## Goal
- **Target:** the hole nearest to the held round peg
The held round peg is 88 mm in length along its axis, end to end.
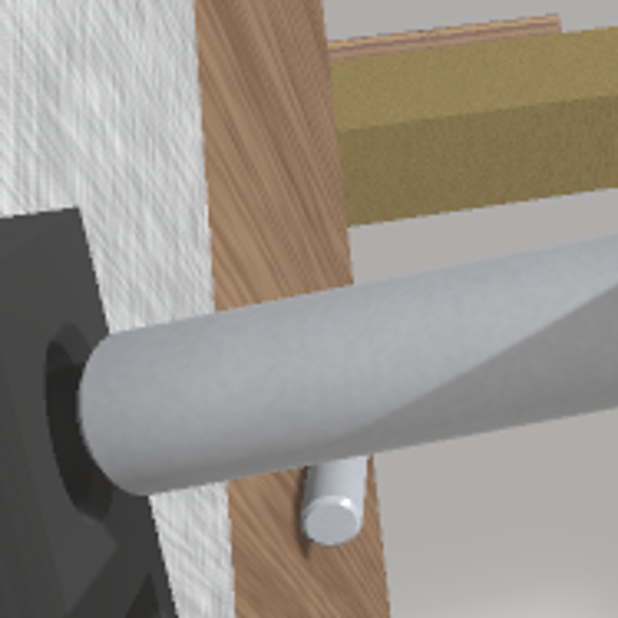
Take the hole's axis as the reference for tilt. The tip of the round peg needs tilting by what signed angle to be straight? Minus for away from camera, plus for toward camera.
+21°
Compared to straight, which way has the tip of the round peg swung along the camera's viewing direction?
Away from the camera
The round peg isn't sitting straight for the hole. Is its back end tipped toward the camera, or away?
Toward
